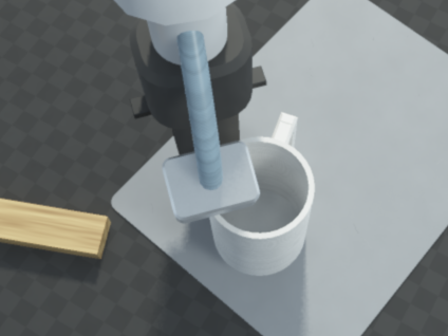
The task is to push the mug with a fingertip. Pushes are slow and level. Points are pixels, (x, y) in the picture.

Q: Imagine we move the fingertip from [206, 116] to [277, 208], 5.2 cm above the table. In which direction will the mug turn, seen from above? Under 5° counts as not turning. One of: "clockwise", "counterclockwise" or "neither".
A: clockwise
